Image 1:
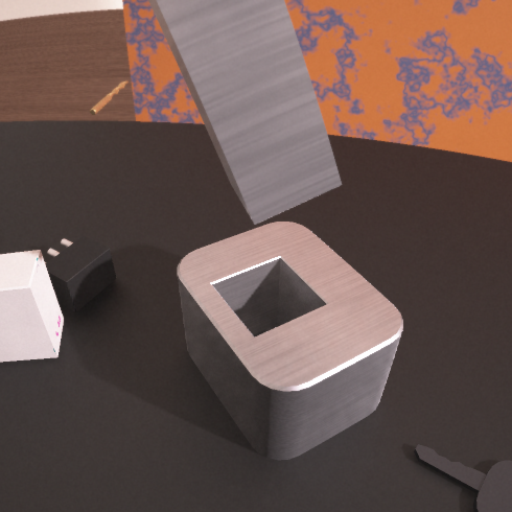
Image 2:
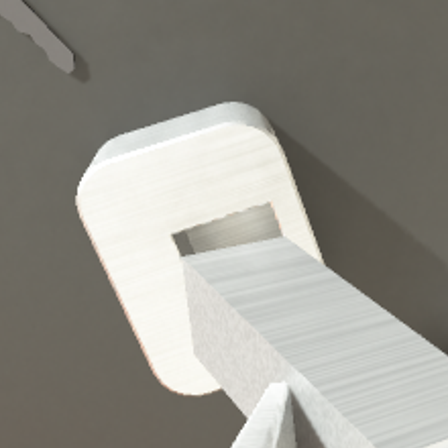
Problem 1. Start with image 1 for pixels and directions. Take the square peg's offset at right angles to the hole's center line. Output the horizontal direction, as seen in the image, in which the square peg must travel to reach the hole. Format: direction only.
left
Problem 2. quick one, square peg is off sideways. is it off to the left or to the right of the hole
to the right
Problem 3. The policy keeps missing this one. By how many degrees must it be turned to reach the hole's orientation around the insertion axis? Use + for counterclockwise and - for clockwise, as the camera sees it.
14°
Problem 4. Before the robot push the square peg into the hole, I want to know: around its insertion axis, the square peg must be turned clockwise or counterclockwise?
Counterclockwise
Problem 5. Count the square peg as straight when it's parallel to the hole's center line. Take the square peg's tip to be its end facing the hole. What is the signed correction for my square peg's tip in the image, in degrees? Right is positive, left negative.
-19°
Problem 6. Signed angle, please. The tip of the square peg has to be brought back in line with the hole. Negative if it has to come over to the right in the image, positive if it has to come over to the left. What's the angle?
19°
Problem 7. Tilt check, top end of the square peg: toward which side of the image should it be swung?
Right
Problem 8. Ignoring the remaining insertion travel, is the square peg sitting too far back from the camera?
No.
